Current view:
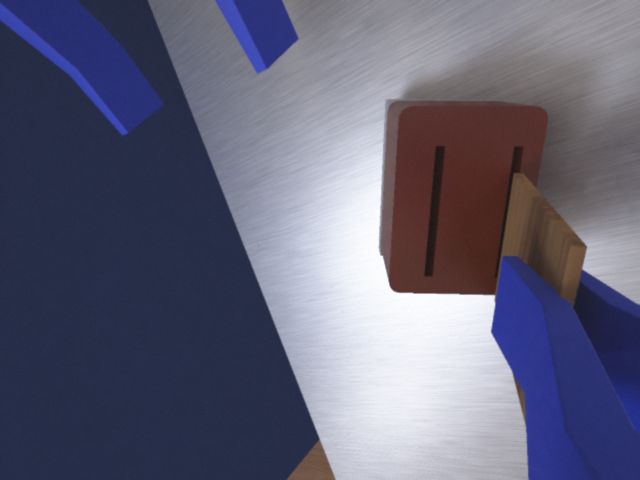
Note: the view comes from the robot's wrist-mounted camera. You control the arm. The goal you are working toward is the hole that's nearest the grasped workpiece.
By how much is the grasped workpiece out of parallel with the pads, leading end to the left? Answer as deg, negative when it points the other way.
-14
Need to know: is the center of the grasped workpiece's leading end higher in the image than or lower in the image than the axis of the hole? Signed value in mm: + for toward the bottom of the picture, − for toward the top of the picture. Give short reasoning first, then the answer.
Leading end at [507, 240], hole at [508, 215]
Gap along the axis ≈ 2.3 mm
Pushed straight in, it lands at [505, 238]
Its miss has a component of 22.6 px toward the bottom of the picture
Scale that way ≈ 2.54 px/mm
Offset = 22.6 / 2.54 = 8.9 mm
=> 8.9
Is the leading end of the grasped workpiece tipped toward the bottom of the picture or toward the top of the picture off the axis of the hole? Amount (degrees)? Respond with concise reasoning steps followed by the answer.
Leading end at [507, 240]
10 mm back along its center line: [511, 249]
If it were straight, that would be at [517, 249]
The difference has a component of 0.2 px toward the bottom of the picture
At about 2.65 px/mm, that's 0.2 / 2.65 = 0.1 mm
Its tail end leans asin(0.1 / 10) = 1° that way, so its leading end points toward the top of the picture
=> 1° up
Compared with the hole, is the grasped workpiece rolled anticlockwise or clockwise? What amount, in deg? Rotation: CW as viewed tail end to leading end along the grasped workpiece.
0°
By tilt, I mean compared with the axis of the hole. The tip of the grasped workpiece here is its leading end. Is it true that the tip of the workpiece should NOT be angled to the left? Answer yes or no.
no
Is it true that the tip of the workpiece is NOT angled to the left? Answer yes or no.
yes
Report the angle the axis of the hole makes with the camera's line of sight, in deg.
26
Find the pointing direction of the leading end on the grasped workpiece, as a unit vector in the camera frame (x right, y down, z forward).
[0.25, -0.34, 0.91]
